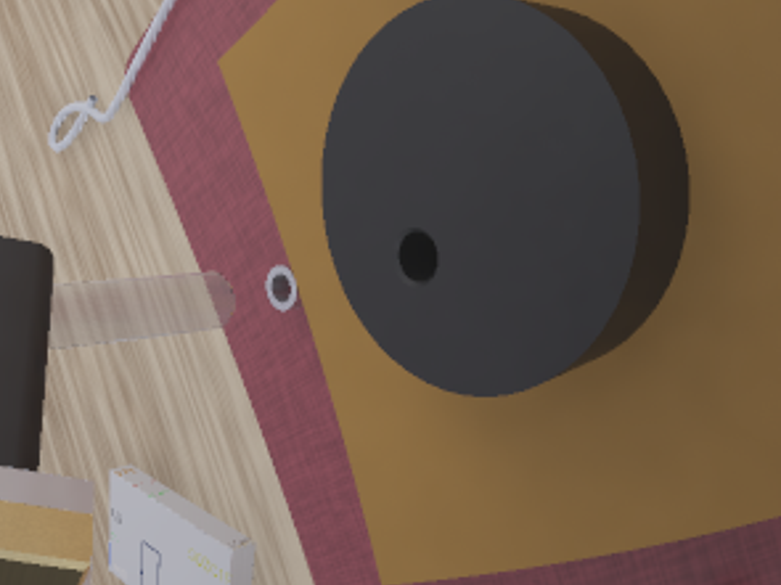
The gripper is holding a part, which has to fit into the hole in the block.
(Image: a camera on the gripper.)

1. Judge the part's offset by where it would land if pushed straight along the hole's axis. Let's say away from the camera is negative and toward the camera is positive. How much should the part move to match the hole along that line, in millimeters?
+3.3 mm
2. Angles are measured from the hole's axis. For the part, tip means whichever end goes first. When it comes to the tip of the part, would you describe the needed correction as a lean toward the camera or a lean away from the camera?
Toward
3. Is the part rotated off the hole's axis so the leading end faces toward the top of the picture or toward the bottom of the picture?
Down
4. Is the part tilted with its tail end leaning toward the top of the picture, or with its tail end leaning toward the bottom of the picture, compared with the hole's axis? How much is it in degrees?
Up, 2 deg
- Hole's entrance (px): (414, 257)
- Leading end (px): (217, 300)
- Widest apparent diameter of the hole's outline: 51 px
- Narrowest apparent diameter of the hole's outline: 38 px
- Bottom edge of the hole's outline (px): (418, 282)
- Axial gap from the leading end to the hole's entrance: 68.7 mm
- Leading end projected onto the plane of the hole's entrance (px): (407, 266)
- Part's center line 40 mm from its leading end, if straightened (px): (62, 324)
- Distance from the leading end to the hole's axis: 3.9 mm
